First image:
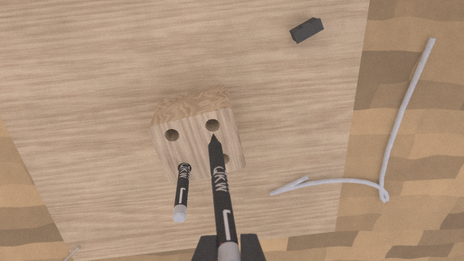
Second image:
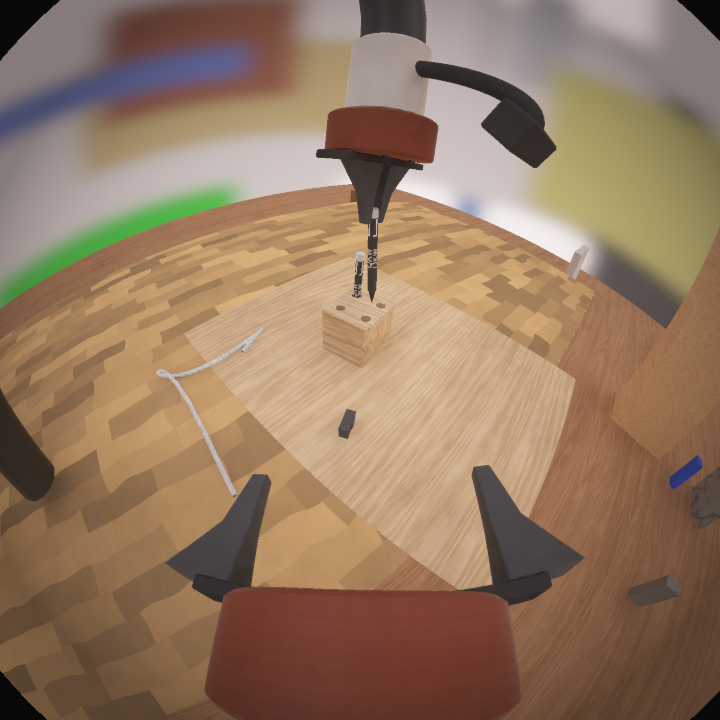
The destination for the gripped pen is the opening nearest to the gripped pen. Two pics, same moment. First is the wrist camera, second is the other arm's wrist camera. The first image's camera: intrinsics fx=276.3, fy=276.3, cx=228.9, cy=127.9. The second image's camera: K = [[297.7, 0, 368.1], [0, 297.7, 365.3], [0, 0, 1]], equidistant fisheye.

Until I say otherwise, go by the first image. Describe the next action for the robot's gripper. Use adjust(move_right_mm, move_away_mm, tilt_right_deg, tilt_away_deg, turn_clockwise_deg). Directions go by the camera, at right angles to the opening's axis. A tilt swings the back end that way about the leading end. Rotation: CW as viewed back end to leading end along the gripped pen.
adjust(-0.1, 5.2, -2, -5, 0)
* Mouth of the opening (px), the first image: (212, 125)
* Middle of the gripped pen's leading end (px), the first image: (213, 133)
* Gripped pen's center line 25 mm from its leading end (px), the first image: (216, 157)
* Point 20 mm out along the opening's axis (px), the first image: (213, 139)
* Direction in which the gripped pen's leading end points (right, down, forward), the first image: [-0.12, -0.53, 0.84]
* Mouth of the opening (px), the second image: (365, 318)
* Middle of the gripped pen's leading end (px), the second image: (371, 302)
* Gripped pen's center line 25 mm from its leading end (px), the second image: (372, 278)
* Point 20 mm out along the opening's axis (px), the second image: (367, 301)
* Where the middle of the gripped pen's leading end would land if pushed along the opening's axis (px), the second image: (369, 320)
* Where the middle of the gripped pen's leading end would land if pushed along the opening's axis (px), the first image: (212, 119)
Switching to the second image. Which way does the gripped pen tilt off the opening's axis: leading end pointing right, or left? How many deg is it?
5° right
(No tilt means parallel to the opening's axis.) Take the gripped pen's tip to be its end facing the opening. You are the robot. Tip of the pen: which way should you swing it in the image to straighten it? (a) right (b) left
b
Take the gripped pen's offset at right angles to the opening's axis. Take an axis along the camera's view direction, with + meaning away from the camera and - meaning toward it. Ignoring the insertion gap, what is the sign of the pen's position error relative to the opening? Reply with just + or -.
-
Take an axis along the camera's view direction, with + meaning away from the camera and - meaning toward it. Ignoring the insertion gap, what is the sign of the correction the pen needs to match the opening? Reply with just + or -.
+
